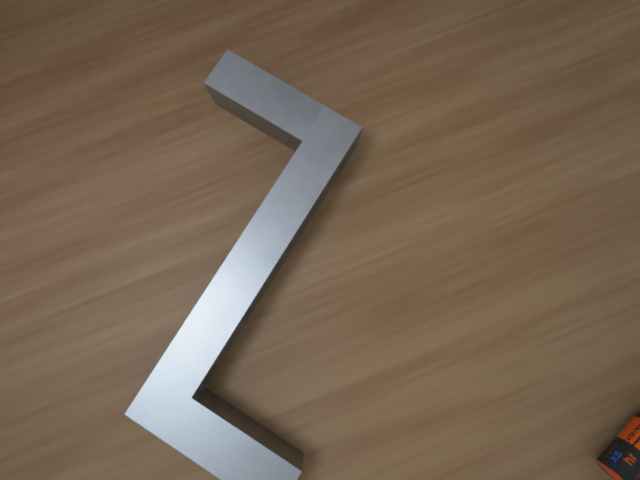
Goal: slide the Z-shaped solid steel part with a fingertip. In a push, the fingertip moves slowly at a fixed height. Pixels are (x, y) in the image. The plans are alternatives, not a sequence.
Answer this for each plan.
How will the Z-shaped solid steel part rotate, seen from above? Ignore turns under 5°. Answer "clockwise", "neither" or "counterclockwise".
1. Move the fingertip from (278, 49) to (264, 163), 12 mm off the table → neither
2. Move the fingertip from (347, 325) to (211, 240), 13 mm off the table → neither
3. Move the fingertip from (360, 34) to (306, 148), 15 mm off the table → neither
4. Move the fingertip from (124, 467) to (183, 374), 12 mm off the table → neither
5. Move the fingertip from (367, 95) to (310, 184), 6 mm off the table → neither
